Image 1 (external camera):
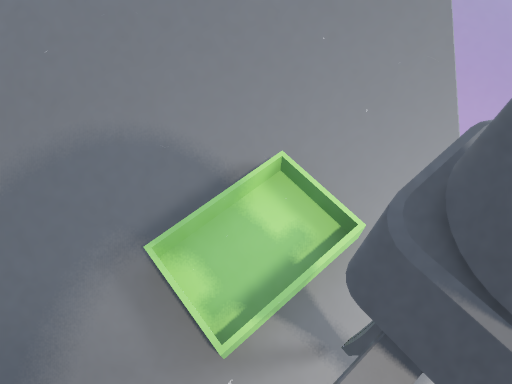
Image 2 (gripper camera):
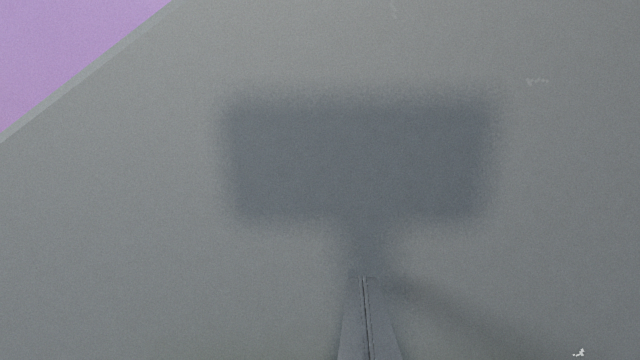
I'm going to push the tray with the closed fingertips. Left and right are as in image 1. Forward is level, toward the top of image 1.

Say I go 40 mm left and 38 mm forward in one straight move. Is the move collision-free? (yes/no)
no
